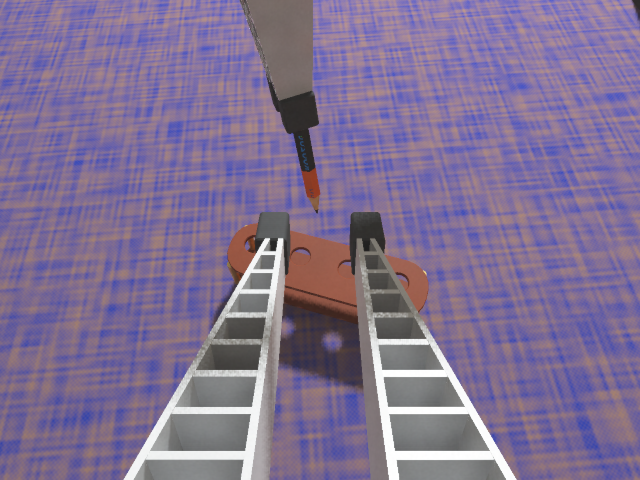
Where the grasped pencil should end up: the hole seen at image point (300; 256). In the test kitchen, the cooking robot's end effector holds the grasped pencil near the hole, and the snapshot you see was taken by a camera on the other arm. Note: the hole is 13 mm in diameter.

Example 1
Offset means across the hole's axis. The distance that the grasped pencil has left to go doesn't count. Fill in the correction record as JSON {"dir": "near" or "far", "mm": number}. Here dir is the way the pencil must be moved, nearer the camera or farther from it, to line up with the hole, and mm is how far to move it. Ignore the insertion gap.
{"dir": "near", "mm": 3.6}
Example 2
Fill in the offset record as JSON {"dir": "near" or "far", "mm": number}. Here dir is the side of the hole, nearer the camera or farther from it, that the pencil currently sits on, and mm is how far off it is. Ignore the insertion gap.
{"dir": "far", "mm": 3.6}
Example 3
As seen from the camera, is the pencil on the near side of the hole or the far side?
far
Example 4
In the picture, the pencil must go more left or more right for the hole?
More left
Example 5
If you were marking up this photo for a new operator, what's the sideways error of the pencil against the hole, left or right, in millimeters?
Right, 12.9 mm
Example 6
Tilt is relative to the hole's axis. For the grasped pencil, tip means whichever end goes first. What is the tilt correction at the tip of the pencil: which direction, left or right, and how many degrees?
Left, 5°
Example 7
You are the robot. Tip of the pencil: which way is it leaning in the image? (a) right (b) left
a
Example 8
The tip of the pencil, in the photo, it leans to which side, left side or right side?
right
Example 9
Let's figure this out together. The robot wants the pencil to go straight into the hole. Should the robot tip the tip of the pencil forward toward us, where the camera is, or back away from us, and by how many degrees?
Back away from us, 10 degrees.
